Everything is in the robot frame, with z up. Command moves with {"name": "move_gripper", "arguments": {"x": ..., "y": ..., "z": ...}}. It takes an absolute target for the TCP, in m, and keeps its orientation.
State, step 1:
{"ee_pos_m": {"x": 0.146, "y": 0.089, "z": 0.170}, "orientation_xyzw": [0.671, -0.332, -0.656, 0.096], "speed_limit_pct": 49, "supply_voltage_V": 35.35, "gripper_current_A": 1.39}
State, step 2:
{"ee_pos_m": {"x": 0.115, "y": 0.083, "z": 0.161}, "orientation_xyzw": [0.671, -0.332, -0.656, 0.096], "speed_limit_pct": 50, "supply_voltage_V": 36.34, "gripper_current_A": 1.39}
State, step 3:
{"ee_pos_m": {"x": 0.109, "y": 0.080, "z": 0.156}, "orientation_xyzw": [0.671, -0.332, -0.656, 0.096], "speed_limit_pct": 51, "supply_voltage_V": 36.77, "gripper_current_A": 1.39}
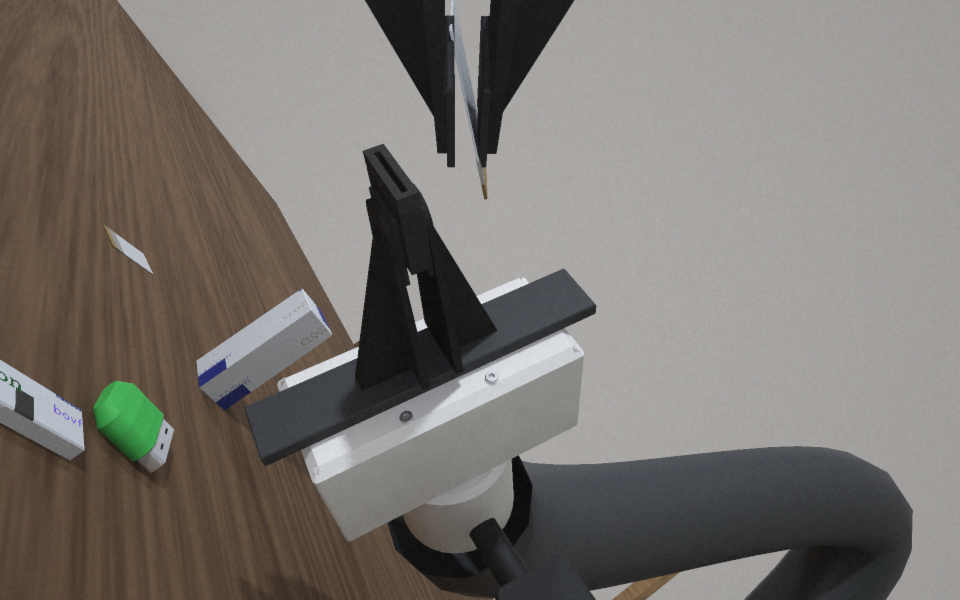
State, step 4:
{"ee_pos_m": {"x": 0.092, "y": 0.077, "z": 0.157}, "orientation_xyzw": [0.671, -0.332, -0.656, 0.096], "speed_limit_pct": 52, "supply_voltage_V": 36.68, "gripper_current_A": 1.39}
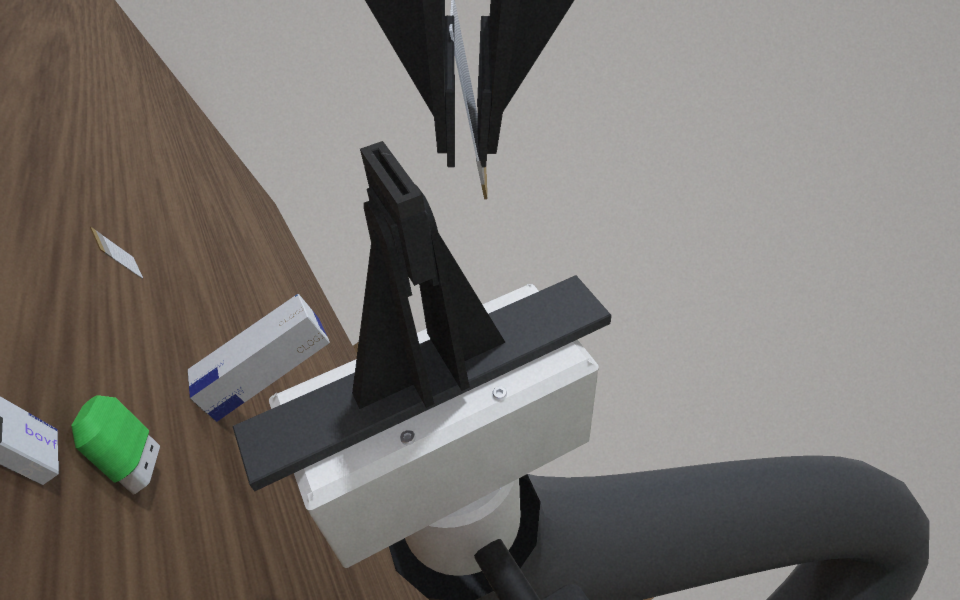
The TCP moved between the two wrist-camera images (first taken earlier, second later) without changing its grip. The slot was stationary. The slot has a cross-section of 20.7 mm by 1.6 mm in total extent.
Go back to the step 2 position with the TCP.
{"name": "move_gripper", "arguments": {"x": 0.115, "y": 0.083, "z": 0.161}}
